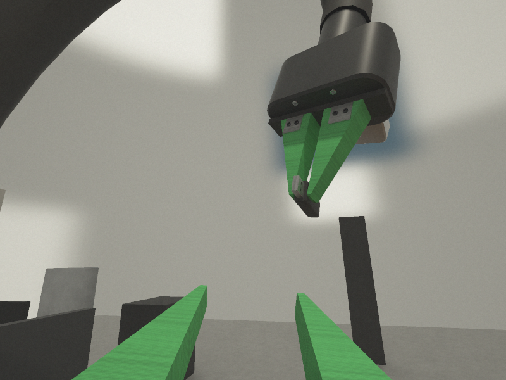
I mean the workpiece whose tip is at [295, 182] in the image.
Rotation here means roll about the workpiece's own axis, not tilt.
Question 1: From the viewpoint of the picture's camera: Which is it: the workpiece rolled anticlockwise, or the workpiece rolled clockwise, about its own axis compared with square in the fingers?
Anticlockwise

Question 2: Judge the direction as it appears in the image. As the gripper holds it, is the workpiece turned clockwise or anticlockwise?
Anticlockwise
